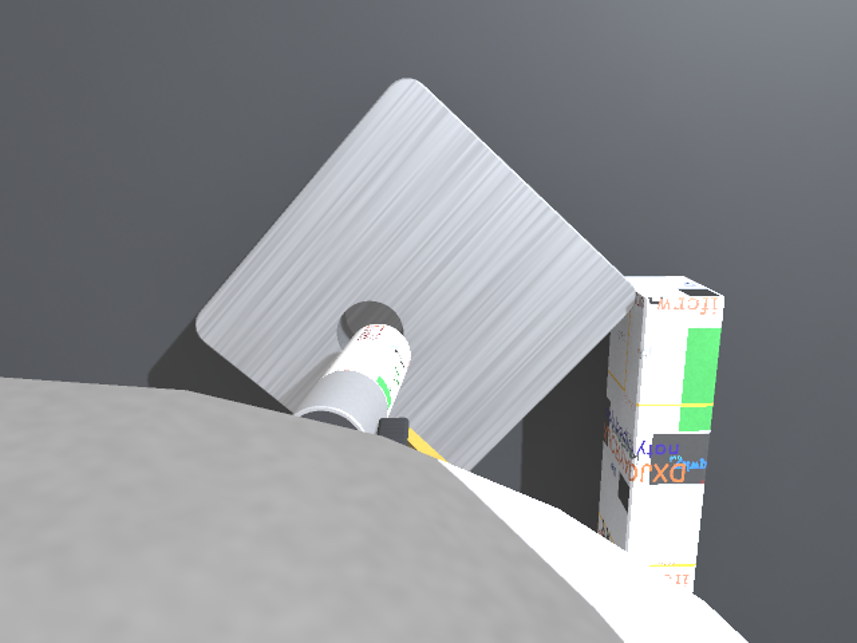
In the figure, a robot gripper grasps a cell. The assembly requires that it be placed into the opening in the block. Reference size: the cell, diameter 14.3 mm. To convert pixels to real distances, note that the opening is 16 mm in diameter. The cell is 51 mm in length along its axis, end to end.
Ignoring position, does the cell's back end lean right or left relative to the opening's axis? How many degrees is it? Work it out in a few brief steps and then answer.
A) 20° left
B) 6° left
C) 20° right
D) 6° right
Tip at (379, 354)
30 mm back along its center line: (351, 402)
If it were straight, that would be at (368, 403)
The difference has a component of 17.2 px left
At about 5.5 px/mm, that's 17.2 / 5.5 = 3.1 mm
Its back end leans asin(3.1 / 30) = 6° that way, so its tip points right
Answer: B
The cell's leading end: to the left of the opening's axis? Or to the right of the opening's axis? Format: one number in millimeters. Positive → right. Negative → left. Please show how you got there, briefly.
Tip at (379, 354), opening at (370, 333)
Gap along the axis ≈ 9.4 mm
Pushed straight in, it lands at (381, 342)
Its miss has a component of 13.4 px right
Scale that way ≈ 4.19 px/mm
Offset = 13.4 / 4.19 = 3.2 mm
Answer: 3.2
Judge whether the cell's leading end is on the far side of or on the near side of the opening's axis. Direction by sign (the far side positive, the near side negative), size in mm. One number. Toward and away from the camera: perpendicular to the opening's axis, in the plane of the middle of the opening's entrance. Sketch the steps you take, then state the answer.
Tip at (379, 354), opening at (370, 333)
Gap along the axis ≈ 9.4 mm
Pushed straight in, it lands at (381, 342)
Its miss has a component of 5.8 px to the far side
Scale that way ≈ 4.01 px/mm
Offset = 5.8 / 4.01 = 1.4 mm
Answer: 1.4
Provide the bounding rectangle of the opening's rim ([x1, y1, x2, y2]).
[336, 301, 403, 365]
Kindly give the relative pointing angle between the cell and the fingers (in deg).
6°
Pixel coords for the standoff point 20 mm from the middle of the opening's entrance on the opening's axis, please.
(362, 359)
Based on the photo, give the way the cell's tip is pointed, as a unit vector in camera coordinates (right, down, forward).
[0.10, -0.25, 0.96]
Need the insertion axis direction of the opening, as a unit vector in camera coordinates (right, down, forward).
[-0.01, -0.25, 0.97]
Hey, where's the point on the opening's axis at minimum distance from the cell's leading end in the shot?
(367, 344)
